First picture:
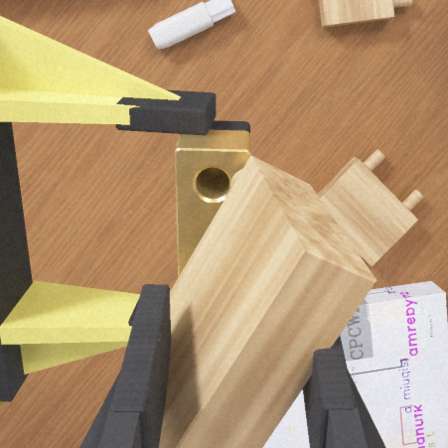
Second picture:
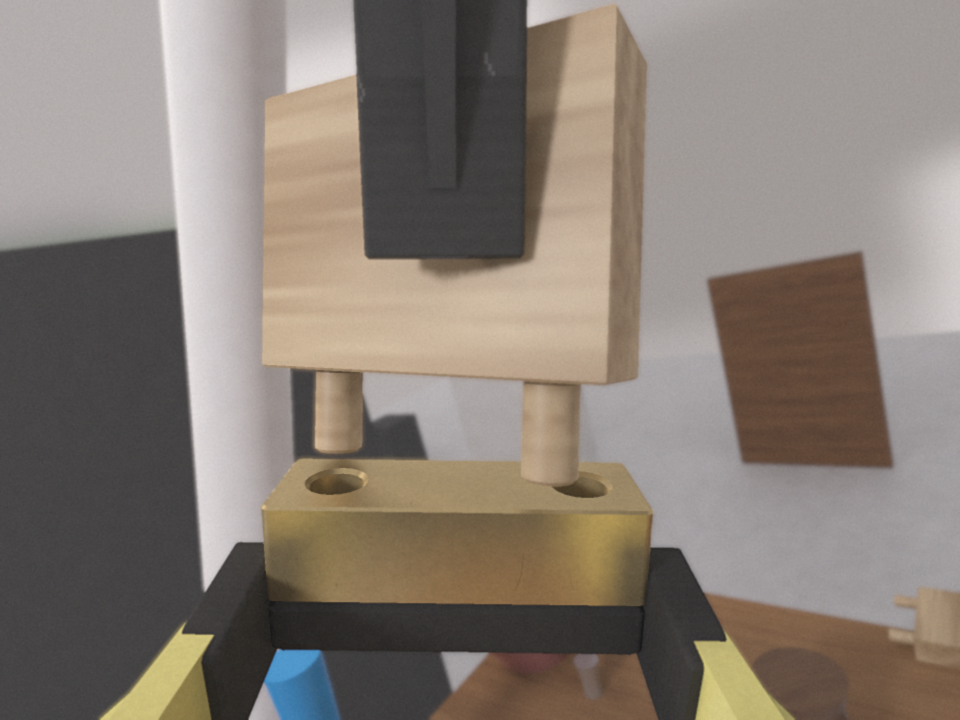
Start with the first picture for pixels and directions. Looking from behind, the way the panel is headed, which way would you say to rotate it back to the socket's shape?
Counterclockwise.
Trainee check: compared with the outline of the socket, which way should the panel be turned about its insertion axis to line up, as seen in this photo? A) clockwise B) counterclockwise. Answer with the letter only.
B
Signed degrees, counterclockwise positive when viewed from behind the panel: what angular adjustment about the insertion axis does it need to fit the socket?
+29
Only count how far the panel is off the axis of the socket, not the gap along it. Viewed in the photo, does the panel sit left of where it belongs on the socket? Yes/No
Yes
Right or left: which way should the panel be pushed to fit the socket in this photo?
It should be pushed to the right.
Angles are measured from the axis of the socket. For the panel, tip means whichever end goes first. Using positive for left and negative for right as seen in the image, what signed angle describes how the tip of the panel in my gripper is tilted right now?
11°
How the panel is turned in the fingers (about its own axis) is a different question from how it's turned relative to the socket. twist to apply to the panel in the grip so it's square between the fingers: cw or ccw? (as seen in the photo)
ccw
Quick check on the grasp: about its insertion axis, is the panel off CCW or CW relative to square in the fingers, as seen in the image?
CW
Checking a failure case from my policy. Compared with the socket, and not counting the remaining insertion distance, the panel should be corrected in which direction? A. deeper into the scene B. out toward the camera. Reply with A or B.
A
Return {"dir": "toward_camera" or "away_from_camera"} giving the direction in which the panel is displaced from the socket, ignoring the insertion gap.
{"dir": "toward_camera"}
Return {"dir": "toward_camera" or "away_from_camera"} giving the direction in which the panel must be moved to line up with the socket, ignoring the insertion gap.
{"dir": "away_from_camera"}
